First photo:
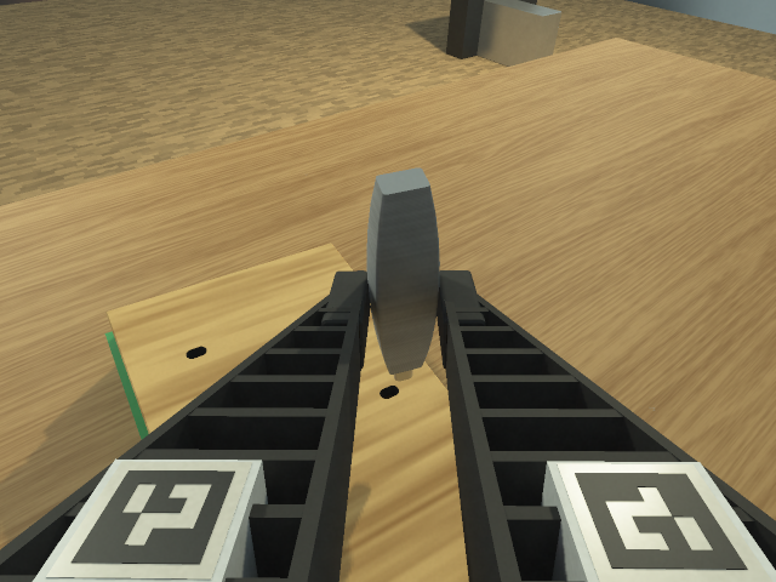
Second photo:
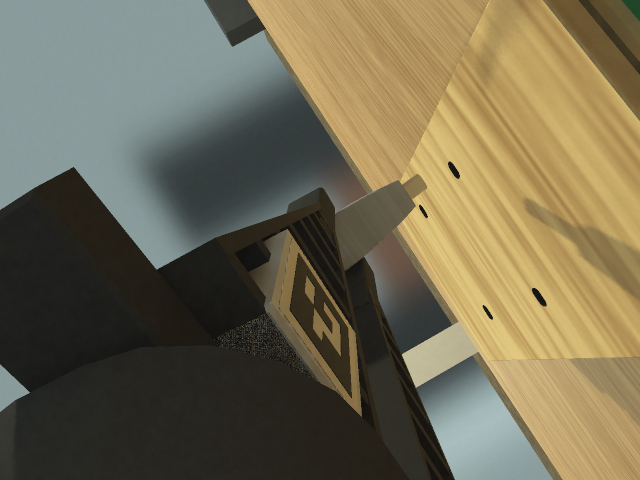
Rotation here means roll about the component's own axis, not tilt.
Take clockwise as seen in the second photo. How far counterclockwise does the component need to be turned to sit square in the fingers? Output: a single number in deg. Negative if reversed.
-16.6
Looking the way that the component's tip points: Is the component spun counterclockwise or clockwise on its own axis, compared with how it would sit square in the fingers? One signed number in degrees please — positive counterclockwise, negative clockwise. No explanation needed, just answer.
16.6
